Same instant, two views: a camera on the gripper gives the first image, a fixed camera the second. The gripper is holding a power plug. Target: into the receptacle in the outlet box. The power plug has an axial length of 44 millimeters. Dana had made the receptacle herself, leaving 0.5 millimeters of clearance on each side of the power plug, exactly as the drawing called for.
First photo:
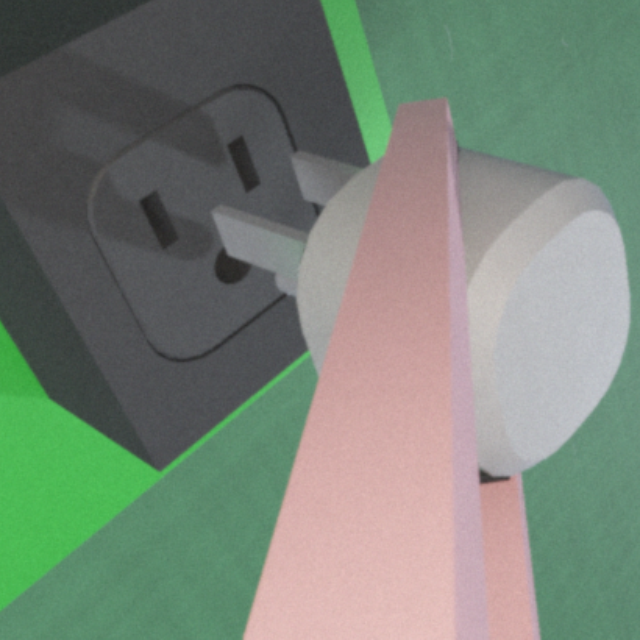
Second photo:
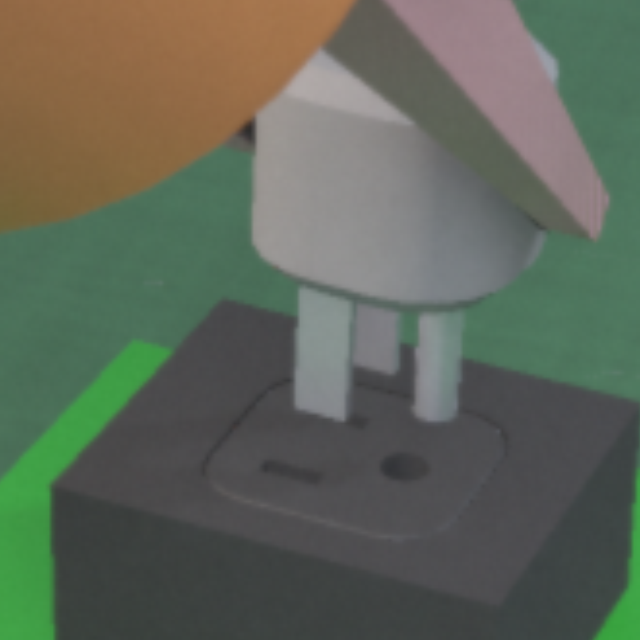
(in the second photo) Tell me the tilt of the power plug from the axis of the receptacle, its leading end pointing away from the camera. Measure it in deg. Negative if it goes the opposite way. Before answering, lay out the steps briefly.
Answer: If it were straight, the power plug would be seen about 58° from end-on
It's seen about 61° from end-on
Its rear end leans 61 - 58 = 3° further from the camera, so its leading end points nearer to the camera
Answer: -3
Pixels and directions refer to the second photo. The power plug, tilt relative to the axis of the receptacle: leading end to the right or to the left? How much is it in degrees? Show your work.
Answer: Leading end at (387, 402)
30 mm back along its center line: (402, 159)
If it were straight, that would be at (394, 167)
The difference has a component of 7.9 px to the right
At about 9.21 px/mm, that's 7.9 / 9.21 = 0.9 mm
Its rear end leans asin(0.9 / 30) = 2° that way, so its leading end points to the left
Answer: 2° left
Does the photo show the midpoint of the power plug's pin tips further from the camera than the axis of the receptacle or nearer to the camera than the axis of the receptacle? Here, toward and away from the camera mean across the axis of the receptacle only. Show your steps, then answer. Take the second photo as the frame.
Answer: The second photo: leading end at (387, 402), receptacle at (356, 454)
The first photo: leading end at (274, 235), receptacle at (217, 225)
Let g be the gap along the axis, d the offset away from the second photo's camera, and s the offset to the right in the second photo
s ≈ 3.3 mm
In the second photo it looks 5.9 mm out along the axis: 0.84 g + 0.55 d = 5.9
In the first photo it looks -1.7 mm across the axis (down is positive): -0.97 d + 0.22 s = -1.7
Solving: g = 5.4 mm, d = 2.5 mm
Answer: further
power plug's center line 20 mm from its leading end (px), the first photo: (396, 277)
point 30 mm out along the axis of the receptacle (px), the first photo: (388, 301)
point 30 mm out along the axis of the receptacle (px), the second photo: (362, 222)
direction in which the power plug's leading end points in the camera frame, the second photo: [-0.05, 0.88, 0.48]
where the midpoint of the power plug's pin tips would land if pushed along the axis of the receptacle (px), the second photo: (386, 443)
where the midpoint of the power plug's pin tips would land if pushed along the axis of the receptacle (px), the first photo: (246, 223)
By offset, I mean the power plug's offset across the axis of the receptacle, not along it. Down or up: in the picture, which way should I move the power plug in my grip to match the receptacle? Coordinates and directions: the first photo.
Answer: down
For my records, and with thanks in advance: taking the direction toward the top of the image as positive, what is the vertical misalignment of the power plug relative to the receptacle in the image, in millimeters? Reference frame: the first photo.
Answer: +1.7 mm
